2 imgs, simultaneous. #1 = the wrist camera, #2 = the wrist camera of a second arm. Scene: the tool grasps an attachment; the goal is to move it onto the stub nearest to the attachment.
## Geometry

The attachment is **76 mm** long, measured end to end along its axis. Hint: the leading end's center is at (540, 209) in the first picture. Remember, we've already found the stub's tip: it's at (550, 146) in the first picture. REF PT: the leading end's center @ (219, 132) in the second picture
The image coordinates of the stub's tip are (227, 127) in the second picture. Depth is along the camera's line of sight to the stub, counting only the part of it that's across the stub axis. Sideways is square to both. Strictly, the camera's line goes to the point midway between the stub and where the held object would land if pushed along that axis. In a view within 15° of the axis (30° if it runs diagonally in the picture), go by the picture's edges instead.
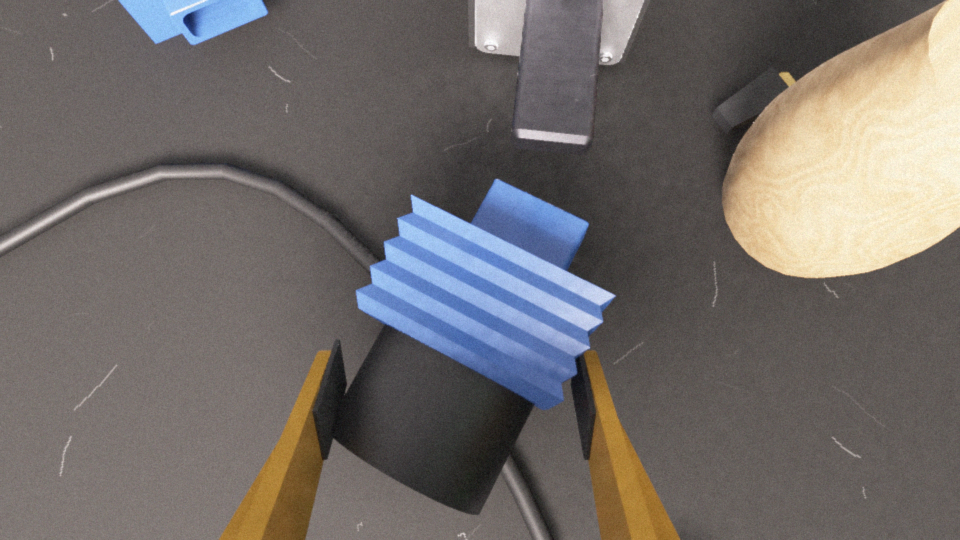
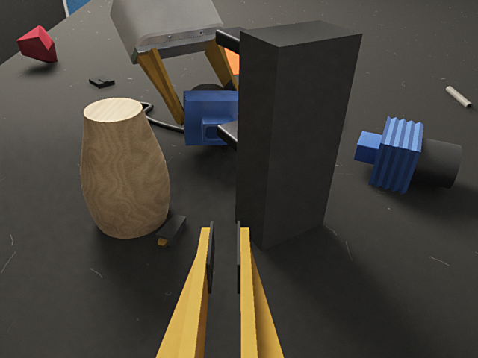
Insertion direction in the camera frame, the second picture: [0.53, 0.50, -0.68]
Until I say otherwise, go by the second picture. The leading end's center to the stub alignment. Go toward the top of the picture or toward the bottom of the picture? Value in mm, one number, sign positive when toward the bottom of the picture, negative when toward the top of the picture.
-7
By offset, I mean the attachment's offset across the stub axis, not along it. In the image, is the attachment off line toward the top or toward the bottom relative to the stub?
Toward the bottom
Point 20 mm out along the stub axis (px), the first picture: (543, 220)
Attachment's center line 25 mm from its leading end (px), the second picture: (215, 120)
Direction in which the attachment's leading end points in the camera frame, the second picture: [0.19, 0.54, -0.82]
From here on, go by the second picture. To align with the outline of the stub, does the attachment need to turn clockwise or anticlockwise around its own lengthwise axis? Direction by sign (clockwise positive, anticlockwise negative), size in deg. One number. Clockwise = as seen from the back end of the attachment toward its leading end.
4
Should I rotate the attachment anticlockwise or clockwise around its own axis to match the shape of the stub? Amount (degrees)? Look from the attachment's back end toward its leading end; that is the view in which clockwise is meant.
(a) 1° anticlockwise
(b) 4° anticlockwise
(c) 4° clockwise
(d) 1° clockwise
c
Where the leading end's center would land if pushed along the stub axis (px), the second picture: (227, 139)
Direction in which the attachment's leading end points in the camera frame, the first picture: [0.47, -0.87, 0.17]
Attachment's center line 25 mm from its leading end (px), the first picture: (497, 290)
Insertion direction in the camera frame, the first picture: [0.11, -0.97, 0.23]
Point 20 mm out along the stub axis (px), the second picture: (214, 117)
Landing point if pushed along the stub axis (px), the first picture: (545, 163)
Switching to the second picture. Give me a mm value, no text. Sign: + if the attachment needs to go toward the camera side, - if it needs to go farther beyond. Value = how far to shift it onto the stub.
8
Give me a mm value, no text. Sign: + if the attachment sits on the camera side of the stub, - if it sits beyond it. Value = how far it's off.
-8
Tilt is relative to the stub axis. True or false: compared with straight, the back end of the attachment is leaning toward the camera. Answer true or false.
false
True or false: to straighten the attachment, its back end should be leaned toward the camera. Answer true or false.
true
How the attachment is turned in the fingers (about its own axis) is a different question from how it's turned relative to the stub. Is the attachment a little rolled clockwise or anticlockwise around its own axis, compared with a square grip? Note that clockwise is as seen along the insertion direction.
Anticlockwise
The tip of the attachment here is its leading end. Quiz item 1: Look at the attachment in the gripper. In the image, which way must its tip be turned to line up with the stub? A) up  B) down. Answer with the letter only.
A
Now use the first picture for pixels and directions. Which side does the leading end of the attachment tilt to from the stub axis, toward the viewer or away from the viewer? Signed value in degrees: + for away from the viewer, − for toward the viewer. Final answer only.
-1
